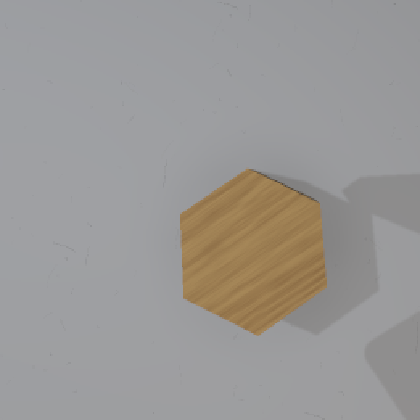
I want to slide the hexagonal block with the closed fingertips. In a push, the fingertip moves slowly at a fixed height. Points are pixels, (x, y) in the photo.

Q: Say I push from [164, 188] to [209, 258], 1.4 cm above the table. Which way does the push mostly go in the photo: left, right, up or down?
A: down

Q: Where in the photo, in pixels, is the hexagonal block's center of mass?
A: [256, 244]

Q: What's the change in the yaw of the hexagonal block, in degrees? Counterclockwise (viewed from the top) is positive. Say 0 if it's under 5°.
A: 27
